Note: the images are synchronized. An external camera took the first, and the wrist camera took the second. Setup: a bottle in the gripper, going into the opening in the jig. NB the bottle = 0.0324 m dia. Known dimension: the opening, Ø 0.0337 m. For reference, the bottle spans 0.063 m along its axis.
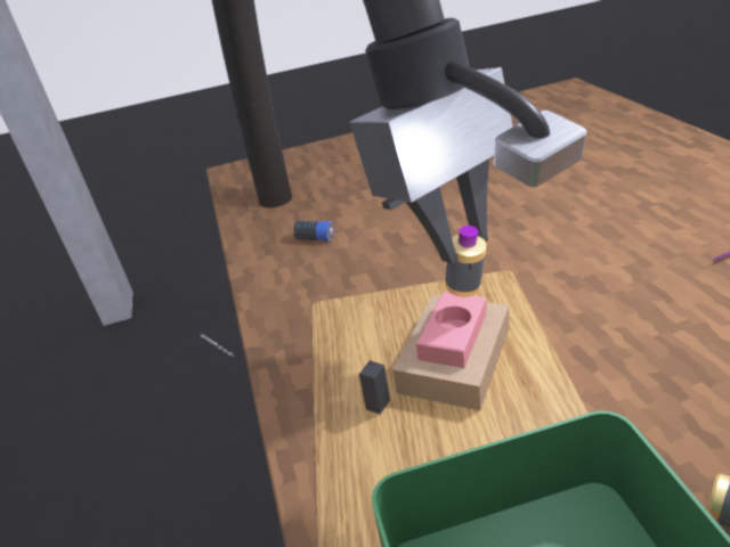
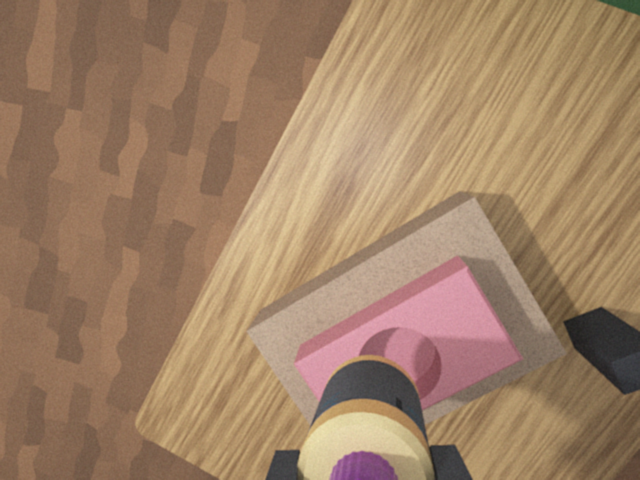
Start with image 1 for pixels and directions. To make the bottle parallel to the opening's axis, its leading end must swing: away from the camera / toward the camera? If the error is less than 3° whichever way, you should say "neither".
Toward
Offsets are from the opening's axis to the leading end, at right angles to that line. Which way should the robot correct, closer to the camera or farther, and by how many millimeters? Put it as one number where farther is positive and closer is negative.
-6.0 mm
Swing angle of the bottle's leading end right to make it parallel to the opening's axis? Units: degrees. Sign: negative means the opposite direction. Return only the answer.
8
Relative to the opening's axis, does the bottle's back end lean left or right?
Right
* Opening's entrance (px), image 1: (453,317)
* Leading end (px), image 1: (462,287)
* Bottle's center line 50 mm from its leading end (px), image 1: (467,243)
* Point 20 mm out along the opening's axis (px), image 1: (452,300)
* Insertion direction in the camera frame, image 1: [0.14, 0.82, 0.55]
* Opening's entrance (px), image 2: (399,366)
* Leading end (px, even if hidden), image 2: (371,400)
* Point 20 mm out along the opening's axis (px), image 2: (403,392)
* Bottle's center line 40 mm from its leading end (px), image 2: (366,460)
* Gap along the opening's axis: 29.7 mm
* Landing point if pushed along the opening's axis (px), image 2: (370,361)
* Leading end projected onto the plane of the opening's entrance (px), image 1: (463,312)
